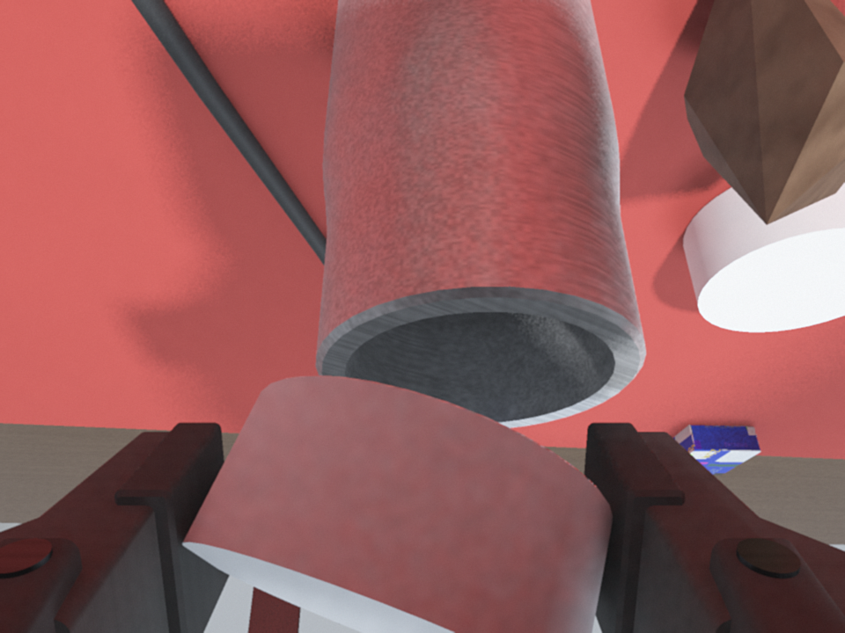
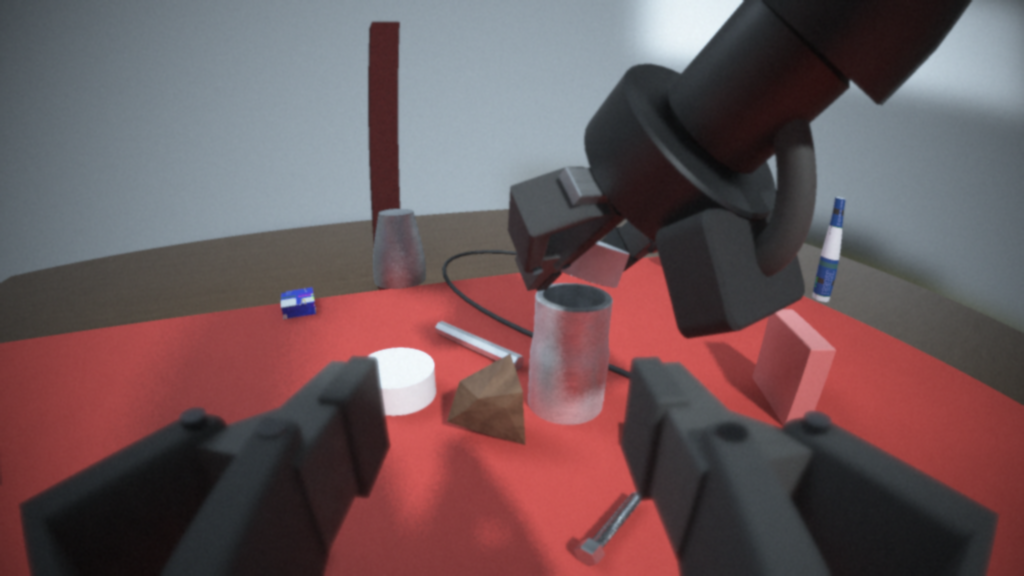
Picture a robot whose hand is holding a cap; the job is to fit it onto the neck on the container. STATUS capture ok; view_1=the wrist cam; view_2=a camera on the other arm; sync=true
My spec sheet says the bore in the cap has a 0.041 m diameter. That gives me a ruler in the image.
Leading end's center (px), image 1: (427, 469)
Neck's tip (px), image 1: (478, 377)
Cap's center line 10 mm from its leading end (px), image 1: (399, 549)
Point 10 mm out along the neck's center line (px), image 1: (482, 458)
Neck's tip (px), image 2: (574, 295)
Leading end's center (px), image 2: (577, 272)
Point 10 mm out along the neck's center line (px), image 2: (575, 276)
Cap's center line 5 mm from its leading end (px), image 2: (580, 263)
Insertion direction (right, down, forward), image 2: [-0.02, 0.94, 0.35]
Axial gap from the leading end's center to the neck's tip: 9.4 mm
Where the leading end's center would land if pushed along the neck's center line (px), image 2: (576, 289)
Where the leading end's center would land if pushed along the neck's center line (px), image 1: (426, 398)
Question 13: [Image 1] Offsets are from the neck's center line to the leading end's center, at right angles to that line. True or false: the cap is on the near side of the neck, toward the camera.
False
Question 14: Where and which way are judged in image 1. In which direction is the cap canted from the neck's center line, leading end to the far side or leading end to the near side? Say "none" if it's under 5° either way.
none
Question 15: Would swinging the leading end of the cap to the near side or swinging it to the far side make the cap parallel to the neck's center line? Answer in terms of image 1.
Near side
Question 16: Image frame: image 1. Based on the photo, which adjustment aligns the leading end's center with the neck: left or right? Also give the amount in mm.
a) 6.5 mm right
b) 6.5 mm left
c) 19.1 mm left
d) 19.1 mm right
a
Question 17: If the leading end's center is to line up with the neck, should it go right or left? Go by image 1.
Right
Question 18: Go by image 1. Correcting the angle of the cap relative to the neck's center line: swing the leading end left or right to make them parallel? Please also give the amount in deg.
19° left
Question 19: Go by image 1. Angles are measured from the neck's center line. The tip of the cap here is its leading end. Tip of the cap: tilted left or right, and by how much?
Right by 19°
